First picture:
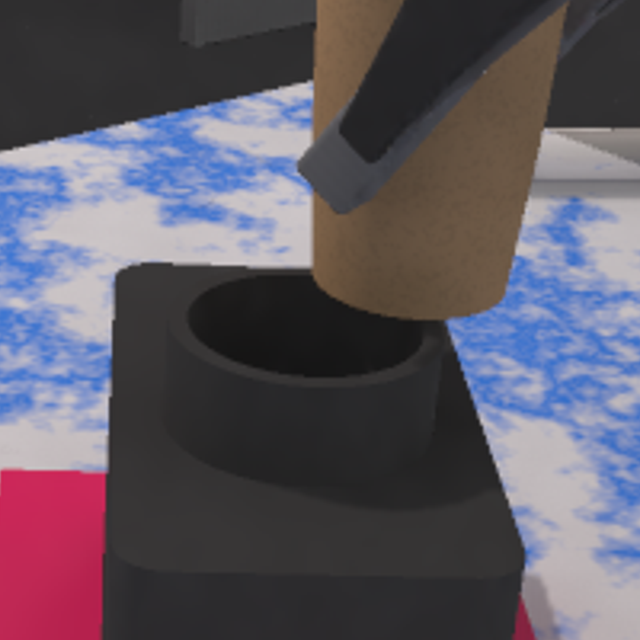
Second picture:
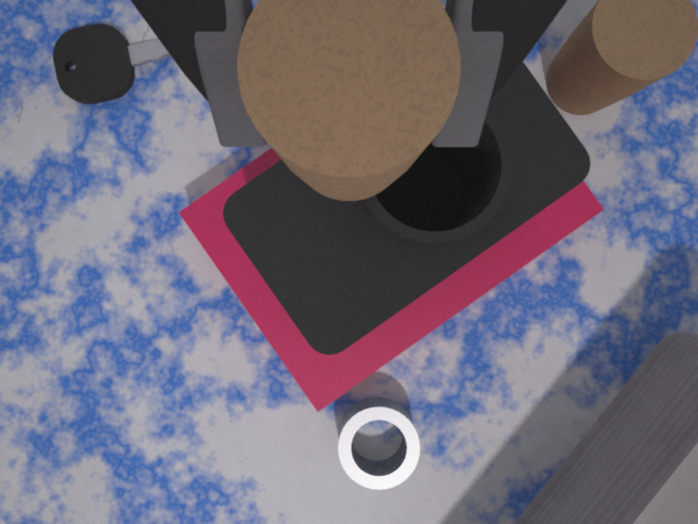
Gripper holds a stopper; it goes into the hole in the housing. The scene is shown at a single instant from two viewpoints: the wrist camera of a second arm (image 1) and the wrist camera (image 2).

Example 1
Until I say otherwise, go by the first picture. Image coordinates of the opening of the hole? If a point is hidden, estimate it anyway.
[306, 323]

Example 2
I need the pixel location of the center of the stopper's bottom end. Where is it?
[409, 277]

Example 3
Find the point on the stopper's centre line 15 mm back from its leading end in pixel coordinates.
[421, 169]

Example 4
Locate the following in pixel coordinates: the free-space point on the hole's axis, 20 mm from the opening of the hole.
[319, 170]

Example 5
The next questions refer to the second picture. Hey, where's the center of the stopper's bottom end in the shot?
[349, 142]

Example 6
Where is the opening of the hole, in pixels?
[434, 164]

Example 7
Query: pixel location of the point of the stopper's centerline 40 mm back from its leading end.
[349, 68]

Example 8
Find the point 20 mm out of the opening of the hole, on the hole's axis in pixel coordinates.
[453, 140]

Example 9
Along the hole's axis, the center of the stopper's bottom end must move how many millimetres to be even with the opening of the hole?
1.0 mm

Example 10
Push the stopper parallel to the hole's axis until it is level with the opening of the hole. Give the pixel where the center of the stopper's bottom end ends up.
[349, 144]

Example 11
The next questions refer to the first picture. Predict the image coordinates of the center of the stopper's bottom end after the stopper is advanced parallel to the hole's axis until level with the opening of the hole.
[408, 285]

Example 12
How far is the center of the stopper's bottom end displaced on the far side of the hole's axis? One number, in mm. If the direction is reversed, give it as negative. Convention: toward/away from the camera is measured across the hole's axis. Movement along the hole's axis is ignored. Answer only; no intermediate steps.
14.7

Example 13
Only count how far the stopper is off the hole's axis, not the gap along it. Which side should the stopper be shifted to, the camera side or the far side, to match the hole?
The camera side, 14.7 mm.

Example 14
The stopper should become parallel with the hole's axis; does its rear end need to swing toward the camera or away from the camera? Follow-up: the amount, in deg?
0 degrees

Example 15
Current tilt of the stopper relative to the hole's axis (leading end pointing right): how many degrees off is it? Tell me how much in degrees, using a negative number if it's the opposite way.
0

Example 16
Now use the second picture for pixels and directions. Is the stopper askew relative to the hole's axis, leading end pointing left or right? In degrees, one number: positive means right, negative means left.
0
